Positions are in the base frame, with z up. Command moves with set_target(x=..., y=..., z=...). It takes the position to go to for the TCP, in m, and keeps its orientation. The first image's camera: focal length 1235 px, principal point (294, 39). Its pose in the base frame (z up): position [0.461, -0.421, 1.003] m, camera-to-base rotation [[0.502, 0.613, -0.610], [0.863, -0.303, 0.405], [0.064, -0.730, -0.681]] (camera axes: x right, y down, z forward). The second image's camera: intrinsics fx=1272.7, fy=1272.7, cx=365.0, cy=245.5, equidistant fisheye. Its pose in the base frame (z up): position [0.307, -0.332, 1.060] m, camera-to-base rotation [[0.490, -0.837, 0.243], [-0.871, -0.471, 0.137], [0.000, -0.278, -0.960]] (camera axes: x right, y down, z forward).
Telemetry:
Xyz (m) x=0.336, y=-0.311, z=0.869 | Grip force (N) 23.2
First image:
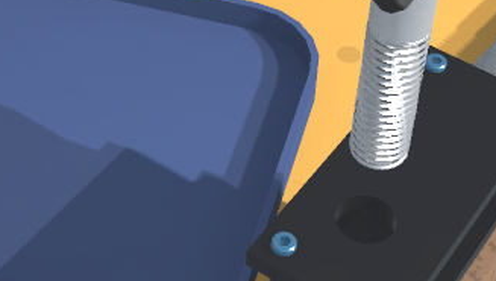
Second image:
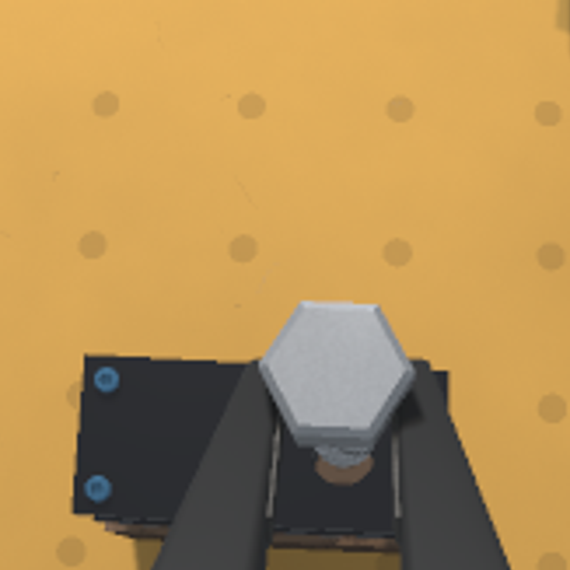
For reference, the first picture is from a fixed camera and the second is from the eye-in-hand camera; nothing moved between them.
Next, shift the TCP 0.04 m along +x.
set_target(x=0.376, y=-0.311, z=0.869)

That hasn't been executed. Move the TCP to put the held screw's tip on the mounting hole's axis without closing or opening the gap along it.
set_target(x=0.335, y=-0.311, z=0.869)

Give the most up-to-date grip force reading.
23.2 N
